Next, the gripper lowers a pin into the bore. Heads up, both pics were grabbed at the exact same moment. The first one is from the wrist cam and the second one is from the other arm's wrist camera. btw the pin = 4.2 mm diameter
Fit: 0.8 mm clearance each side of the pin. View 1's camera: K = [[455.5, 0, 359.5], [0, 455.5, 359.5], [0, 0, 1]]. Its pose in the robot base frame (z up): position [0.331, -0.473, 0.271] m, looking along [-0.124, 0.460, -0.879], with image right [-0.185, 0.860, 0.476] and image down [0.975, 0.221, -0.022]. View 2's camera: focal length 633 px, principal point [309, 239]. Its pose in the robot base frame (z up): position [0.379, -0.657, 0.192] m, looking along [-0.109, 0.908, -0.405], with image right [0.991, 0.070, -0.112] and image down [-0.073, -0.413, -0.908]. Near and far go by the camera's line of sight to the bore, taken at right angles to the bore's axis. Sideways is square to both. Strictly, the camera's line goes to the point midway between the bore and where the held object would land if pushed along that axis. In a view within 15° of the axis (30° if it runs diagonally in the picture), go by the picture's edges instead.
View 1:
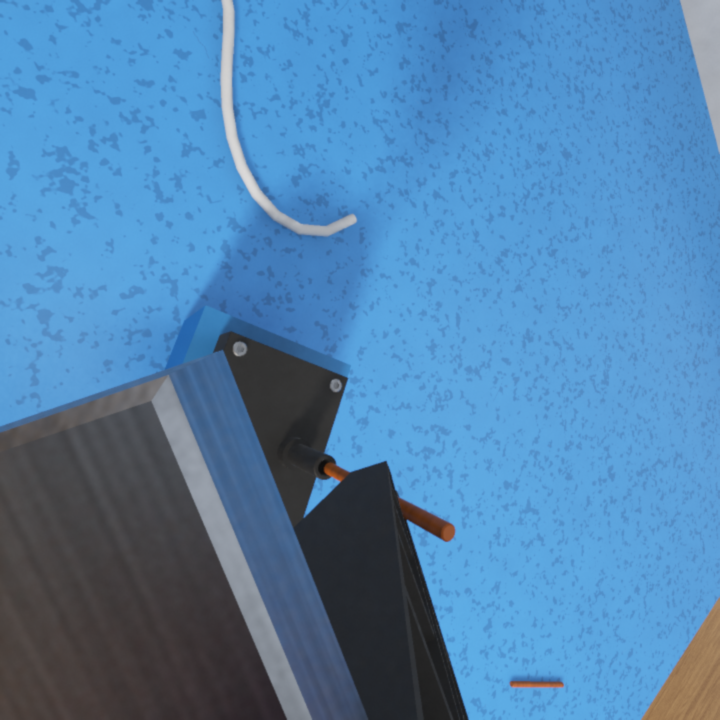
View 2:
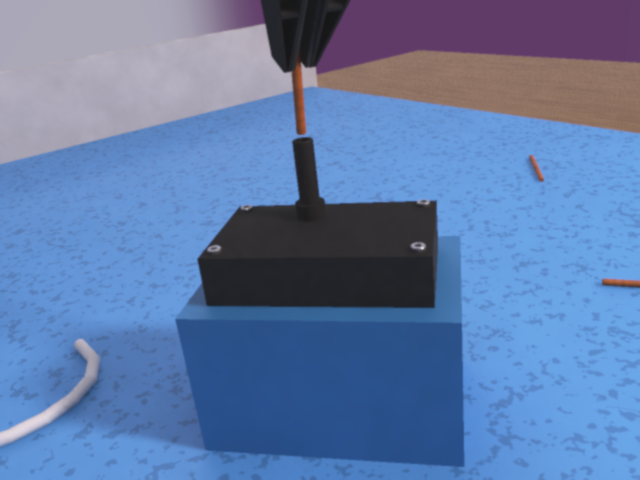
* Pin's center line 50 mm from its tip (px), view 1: [413, 513]
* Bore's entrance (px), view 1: [325, 467]
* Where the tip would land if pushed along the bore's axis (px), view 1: [326, 467]
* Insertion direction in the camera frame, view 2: [0.11, 0.91, 0.40]
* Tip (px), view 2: [301, 134]
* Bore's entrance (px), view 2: [302, 139]
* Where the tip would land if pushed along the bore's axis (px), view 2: [302, 139]
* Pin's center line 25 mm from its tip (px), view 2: [296, 72]
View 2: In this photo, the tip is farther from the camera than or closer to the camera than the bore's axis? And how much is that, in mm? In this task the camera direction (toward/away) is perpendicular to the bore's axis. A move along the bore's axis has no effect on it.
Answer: Farther, 0.3 mm
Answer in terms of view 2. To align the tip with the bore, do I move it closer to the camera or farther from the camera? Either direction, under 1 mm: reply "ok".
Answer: ok
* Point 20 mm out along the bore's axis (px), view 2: [296, 91]
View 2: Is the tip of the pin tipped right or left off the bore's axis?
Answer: Left
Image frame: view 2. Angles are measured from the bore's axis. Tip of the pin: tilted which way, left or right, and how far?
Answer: 2.3° to the left
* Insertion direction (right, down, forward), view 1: [-0.48, 0.02, 0.88]
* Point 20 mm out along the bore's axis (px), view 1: [352, 479]
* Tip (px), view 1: [329, 468]
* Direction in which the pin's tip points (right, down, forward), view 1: [-0.48, -0.02, 0.88]
